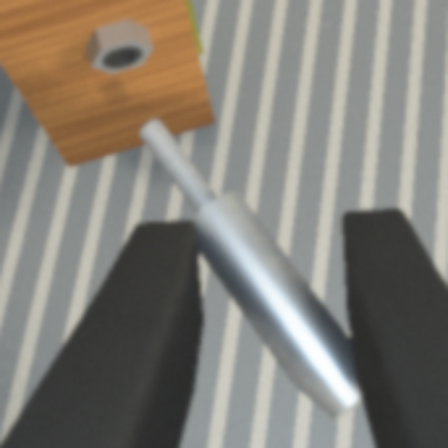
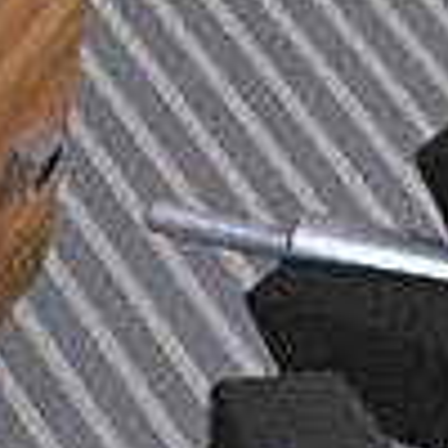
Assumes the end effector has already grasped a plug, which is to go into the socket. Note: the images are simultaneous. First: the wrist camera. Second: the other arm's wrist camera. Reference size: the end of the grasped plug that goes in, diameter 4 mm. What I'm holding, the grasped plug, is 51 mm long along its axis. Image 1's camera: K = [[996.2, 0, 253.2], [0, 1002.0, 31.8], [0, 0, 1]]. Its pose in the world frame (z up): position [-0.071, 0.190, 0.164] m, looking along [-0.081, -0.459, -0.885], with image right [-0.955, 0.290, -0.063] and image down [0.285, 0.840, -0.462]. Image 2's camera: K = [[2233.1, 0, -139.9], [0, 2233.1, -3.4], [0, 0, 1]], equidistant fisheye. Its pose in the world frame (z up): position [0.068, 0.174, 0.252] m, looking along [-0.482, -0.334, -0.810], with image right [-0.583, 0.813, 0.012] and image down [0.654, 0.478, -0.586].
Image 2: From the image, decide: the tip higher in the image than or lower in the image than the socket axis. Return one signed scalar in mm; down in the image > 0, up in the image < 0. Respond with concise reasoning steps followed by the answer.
Tip at (146, 213), socket at (48, 169)
Gap along the axis ≈ 13.4 mm
Pushed straight in, it lands at (54, 158)
Its miss has a component of 11.8 px up in the image
Scale that way ≈ 8.17 px/mm
Offset = 11.8 / 8.17 = 1.4 mm
Answer: -1.4
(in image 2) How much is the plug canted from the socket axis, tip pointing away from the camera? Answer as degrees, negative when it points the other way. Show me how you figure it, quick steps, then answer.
If it were straight, the plug would be seen about 80° from end-on
It's seen about 88° from end-on
Its back end leans 88 - 80 = 8° away from the camera, so its tip points toward the camera
Answer: -8
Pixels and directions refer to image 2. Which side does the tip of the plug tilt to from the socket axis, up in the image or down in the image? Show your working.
Tip at (146, 213)
20 mm back along its center line: (306, 251)
If it were straight, that would be at (287, 297)
The difference has a component of 50.0 px up in the image
At about 8.35 px/mm, that's 50.0 / 8.35 = 6.0 mm
Its back end leans asin(6.0 / 20) = 17° that way, so its tip points down in the image
Answer: Down
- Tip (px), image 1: (148, 125)
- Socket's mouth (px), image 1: (122, 57)
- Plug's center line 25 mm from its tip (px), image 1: (240, 251)
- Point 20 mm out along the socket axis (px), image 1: (152, 168)
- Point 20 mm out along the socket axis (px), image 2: (186, 251)
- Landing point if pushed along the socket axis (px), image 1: (128, 53)
